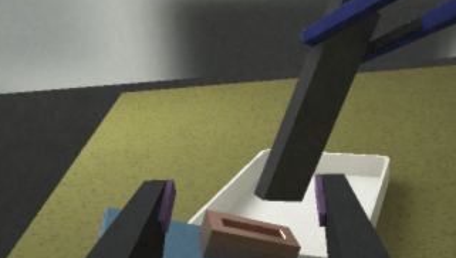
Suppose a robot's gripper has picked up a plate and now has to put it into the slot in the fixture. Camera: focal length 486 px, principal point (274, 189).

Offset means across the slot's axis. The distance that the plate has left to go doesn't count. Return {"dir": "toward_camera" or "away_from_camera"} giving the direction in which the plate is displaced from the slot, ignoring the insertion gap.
{"dir": "away_from_camera"}
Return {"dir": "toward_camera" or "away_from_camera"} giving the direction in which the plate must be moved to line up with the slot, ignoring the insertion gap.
{"dir": "toward_camera"}
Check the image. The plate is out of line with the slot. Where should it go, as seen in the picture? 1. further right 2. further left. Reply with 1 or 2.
2
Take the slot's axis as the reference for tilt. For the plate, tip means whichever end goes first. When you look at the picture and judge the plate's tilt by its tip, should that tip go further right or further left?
The tip should go further right.
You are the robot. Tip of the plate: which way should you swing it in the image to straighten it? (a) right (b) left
a
